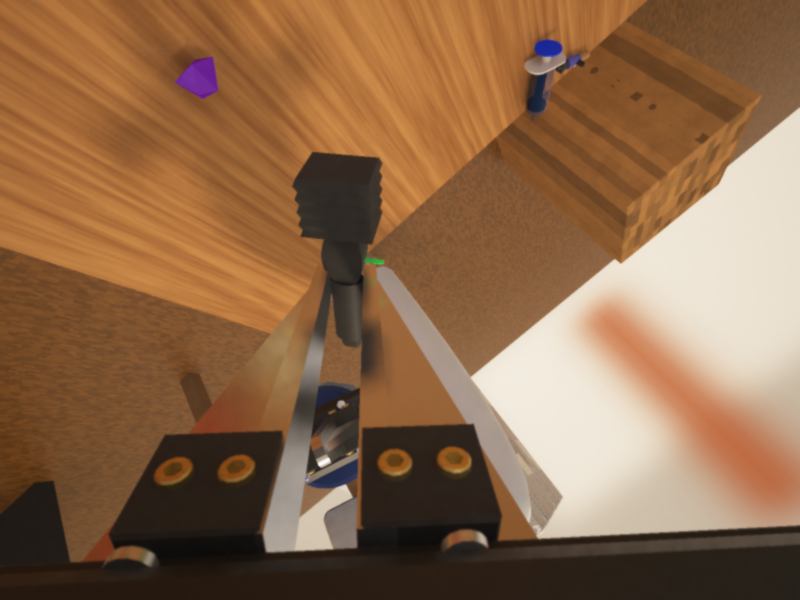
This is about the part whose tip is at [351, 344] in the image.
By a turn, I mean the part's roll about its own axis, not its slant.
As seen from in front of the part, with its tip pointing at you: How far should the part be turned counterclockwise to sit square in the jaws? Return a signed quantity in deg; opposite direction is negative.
-11.5
